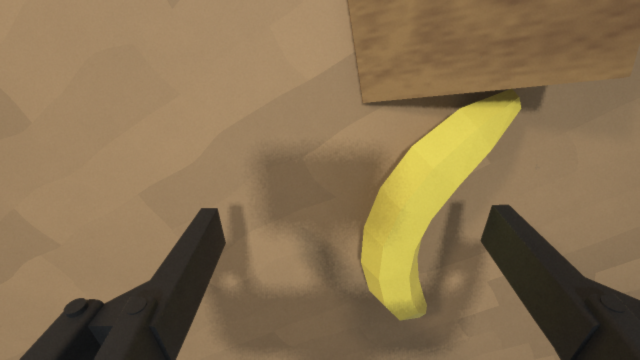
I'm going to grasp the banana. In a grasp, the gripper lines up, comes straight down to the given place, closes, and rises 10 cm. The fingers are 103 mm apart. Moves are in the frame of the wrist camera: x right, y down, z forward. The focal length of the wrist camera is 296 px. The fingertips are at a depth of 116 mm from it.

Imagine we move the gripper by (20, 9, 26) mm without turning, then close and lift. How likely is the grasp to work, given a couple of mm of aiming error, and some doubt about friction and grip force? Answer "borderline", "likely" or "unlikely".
borderline
